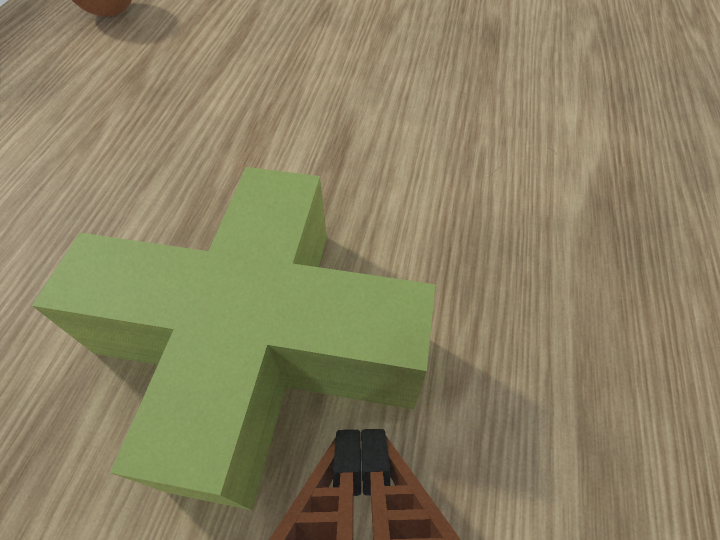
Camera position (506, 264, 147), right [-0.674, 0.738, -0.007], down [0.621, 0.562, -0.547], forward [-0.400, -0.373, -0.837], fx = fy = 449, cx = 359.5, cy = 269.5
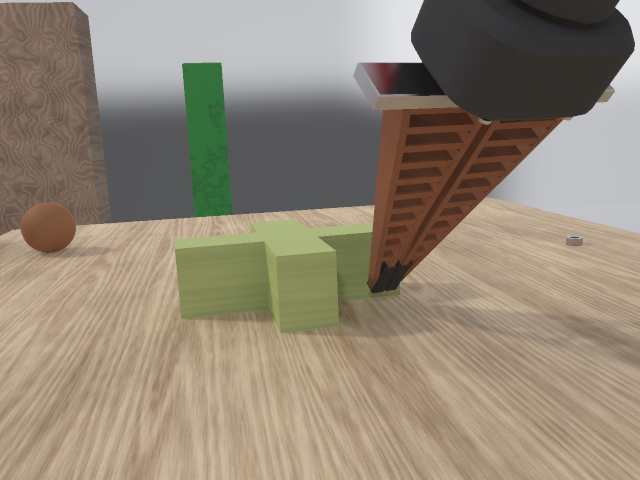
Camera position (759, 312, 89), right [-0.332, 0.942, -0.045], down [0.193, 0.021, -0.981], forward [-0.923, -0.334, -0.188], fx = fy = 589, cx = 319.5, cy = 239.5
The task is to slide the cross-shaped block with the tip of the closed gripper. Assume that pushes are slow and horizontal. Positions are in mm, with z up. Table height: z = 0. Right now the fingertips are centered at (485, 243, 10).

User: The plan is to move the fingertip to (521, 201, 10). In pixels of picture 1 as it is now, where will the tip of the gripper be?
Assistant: (170, 434)

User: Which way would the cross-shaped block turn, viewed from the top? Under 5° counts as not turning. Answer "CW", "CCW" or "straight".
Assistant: CW

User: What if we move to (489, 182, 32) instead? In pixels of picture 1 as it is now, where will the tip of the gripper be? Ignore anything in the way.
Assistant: (197, 290)

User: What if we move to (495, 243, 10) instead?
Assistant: (335, 469)
